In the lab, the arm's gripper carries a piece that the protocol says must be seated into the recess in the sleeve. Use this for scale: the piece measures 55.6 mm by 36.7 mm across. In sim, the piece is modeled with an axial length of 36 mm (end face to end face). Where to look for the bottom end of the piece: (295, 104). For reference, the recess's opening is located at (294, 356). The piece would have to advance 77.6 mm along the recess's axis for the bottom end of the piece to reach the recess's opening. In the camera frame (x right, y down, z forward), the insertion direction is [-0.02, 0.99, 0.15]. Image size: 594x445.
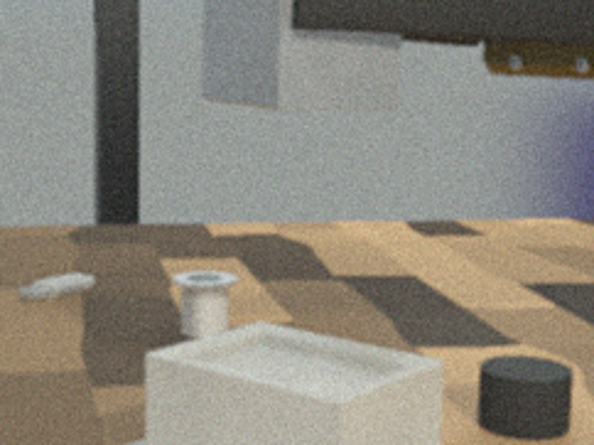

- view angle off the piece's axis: 87°
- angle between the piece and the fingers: 90°
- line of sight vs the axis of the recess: 74°
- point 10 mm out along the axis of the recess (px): (295, 325)
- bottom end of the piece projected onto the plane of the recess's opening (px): (290, 364)
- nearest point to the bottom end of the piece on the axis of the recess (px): (300, 103)
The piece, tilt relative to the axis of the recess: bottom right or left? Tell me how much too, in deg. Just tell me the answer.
0°
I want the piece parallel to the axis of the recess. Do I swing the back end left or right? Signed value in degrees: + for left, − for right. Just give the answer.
0
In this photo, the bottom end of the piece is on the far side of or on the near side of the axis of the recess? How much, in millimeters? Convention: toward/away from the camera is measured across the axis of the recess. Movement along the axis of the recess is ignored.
Can't tell exactly from this view: somewhere between 17 mm to the near side and 5 mm to the near side. I'd look again from closer, or from another side.
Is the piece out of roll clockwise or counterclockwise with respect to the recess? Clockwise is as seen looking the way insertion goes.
clockwise
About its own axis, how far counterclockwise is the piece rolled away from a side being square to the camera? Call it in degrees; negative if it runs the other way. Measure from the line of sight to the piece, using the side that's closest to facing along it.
25
